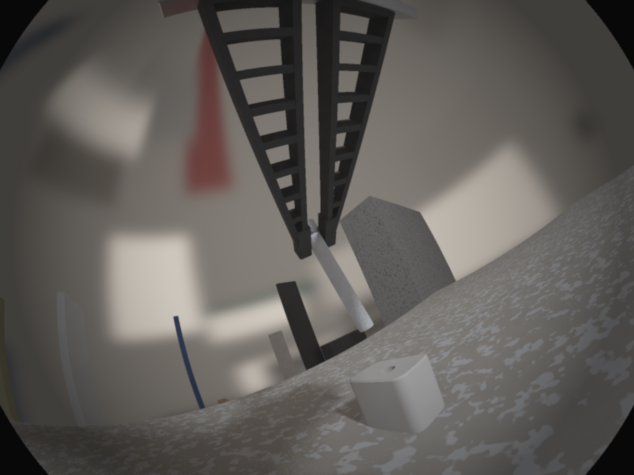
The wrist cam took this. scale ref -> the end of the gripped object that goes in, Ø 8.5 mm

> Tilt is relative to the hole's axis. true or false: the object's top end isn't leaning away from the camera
true
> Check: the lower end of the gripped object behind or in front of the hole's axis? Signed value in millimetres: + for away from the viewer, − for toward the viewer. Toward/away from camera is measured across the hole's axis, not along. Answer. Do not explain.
3.5
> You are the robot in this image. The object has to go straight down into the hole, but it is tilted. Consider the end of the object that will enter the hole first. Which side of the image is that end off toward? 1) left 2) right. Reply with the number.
2
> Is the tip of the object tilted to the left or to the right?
The tip is tilted to the right.
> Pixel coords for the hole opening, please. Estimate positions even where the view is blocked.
(386, 370)
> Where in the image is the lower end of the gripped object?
(367, 328)
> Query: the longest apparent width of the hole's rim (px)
19 px
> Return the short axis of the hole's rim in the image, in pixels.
5 px
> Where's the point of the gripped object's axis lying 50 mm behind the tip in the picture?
(321, 250)
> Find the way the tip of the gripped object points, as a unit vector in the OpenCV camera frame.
[0.48, 0.82, -0.32]
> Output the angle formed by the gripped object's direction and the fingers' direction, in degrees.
69.3°
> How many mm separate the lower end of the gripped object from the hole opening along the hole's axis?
25.2 mm
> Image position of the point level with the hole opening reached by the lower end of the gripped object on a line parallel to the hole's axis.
(383, 369)
